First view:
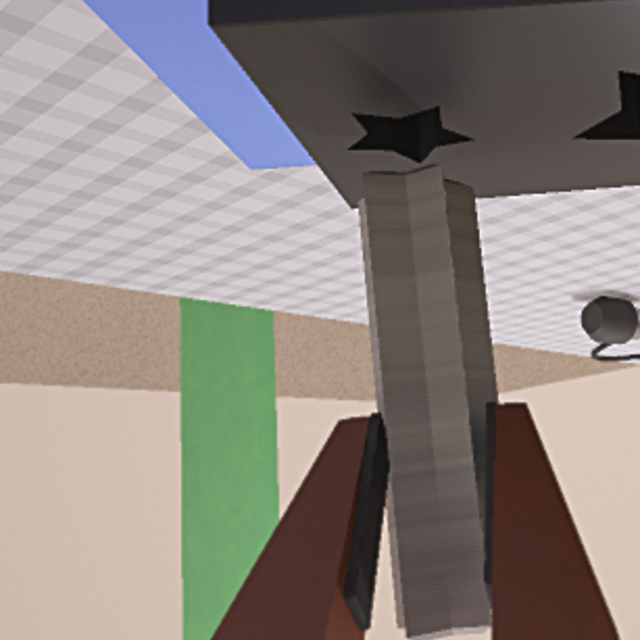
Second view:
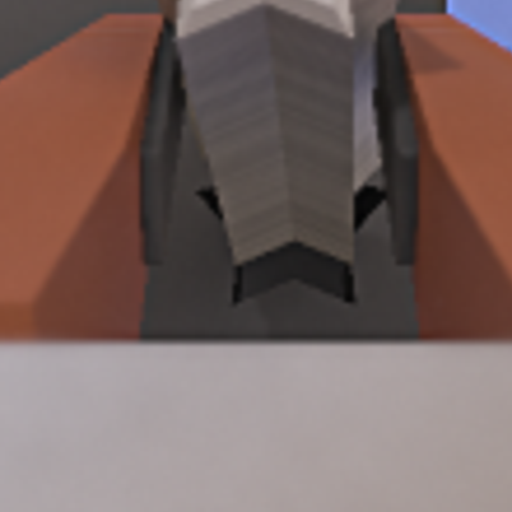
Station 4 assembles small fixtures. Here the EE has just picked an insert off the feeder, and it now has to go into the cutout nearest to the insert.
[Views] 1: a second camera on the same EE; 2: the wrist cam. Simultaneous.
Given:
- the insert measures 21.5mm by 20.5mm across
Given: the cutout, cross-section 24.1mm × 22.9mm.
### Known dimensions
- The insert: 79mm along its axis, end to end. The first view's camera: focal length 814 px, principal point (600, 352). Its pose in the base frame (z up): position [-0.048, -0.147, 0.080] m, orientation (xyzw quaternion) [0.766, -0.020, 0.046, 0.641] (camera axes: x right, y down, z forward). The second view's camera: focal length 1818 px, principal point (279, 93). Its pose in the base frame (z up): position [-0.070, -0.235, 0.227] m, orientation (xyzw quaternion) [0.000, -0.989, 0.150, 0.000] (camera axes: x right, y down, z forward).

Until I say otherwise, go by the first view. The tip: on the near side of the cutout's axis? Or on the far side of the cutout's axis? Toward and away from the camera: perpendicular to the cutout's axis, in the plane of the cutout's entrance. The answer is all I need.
Far side
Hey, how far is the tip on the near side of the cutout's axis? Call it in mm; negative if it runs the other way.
-1.9
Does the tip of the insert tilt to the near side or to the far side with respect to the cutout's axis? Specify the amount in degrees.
1° to the near side
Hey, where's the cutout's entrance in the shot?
(407, 135)
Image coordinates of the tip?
(411, 182)
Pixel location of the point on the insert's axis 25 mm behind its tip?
(425, 316)
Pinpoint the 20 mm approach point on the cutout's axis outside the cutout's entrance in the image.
(413, 241)
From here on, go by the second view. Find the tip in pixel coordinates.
(294, 190)
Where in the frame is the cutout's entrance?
(293, 222)
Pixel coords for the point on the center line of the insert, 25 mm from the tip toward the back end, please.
(287, 127)
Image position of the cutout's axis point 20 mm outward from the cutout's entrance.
(294, 180)
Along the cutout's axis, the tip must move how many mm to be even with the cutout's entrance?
8.1 mm
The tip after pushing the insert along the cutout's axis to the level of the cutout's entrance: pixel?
(294, 206)
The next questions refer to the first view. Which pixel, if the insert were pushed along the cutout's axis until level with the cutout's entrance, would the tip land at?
(409, 140)
